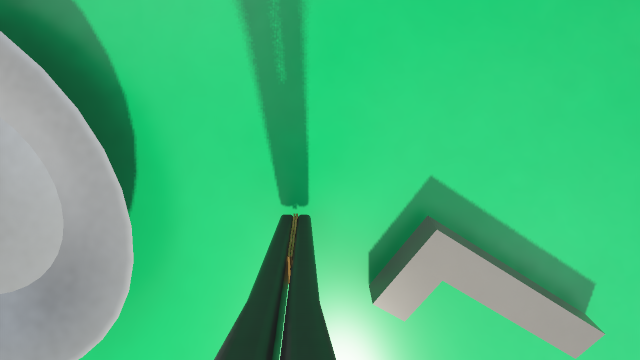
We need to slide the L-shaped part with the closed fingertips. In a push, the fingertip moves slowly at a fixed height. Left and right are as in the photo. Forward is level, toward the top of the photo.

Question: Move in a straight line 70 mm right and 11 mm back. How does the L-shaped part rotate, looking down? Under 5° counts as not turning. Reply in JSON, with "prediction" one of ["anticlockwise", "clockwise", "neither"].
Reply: {"prediction": "clockwise"}
